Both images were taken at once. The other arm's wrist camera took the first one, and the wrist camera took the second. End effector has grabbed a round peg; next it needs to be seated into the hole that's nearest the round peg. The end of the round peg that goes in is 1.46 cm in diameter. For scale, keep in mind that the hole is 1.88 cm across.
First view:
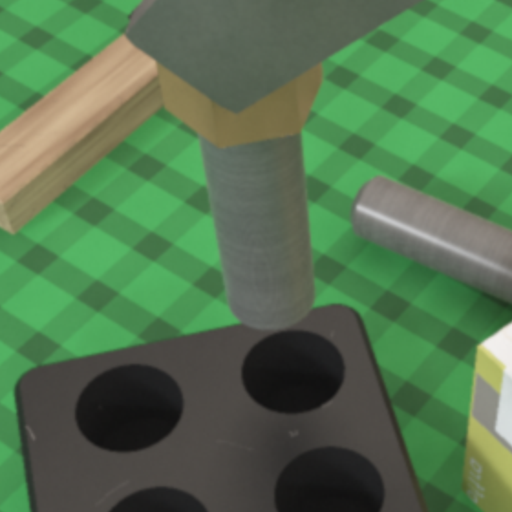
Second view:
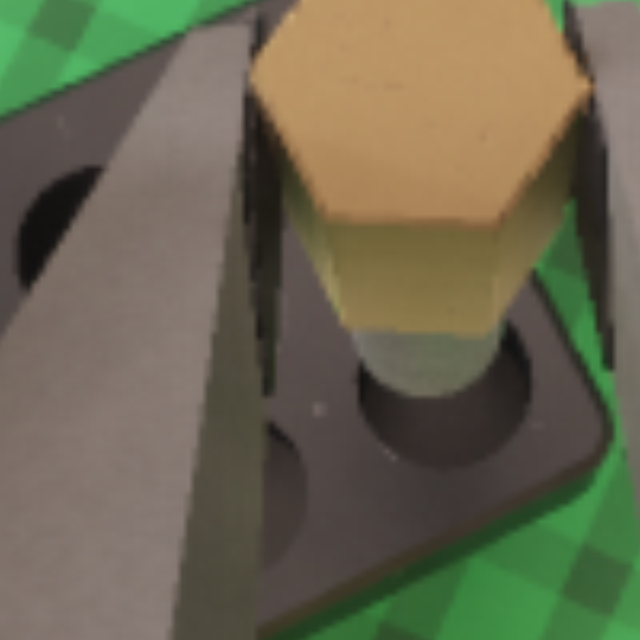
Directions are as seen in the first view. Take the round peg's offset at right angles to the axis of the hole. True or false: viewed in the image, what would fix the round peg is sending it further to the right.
True
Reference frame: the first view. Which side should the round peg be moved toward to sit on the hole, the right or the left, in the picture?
right
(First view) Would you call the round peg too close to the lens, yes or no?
Yes
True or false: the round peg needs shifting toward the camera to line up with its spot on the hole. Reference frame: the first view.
False
